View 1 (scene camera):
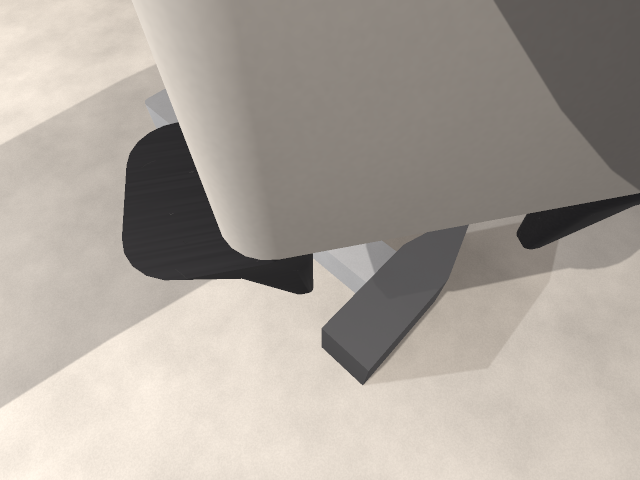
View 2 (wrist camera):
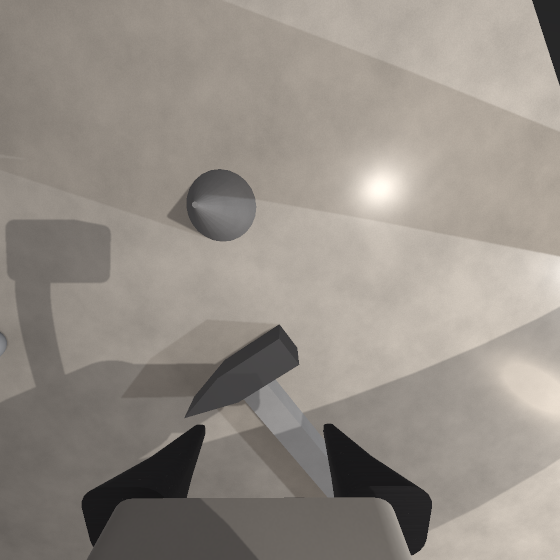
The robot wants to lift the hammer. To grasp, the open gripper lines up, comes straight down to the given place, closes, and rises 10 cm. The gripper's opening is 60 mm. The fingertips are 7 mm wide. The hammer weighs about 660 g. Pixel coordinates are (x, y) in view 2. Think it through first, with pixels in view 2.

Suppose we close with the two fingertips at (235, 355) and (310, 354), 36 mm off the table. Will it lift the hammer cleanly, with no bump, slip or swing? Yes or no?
Way in: clear.
Between the pads: nothing. They close 7 mm short of it.
Answer: No
